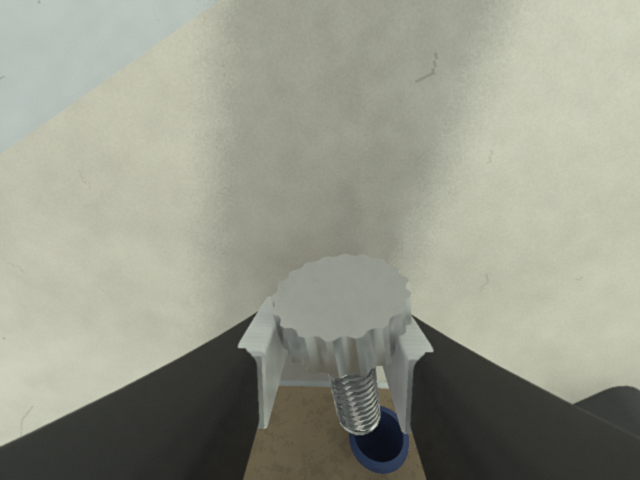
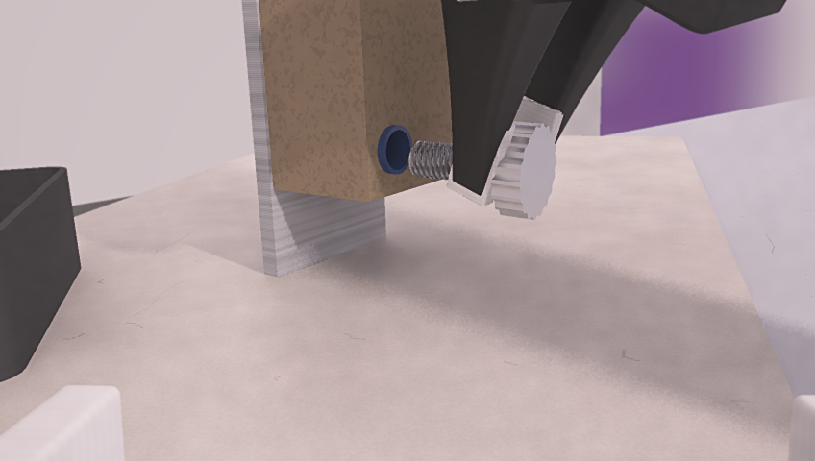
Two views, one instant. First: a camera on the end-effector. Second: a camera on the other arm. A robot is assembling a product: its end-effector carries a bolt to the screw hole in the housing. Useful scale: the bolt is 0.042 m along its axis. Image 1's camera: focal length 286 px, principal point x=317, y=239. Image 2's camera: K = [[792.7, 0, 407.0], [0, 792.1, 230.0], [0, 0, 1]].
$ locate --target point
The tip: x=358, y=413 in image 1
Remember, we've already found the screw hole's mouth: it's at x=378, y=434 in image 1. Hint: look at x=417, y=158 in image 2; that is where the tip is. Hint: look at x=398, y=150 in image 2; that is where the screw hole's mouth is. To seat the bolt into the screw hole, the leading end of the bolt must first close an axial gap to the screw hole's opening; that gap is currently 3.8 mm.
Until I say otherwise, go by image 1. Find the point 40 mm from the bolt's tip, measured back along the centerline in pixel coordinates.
x=339, y=295

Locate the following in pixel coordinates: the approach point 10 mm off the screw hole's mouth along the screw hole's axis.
x=379, y=412

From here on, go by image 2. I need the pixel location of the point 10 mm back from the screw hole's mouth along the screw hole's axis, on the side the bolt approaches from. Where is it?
x=423, y=152

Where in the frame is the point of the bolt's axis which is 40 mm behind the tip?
x=533, y=171

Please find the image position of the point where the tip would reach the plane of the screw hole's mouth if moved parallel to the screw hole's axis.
x=407, y=157

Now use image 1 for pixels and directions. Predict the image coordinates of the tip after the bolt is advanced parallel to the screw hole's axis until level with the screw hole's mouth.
x=358, y=421

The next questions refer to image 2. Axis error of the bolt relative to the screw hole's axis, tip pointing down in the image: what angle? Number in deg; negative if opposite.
-1.5

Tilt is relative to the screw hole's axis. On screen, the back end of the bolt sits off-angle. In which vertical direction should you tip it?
Up

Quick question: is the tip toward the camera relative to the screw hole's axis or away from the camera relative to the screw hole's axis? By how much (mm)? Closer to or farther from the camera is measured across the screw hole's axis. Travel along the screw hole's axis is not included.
Away, 5.6 mm

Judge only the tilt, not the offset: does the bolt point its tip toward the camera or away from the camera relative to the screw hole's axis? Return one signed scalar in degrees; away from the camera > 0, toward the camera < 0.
-5.7
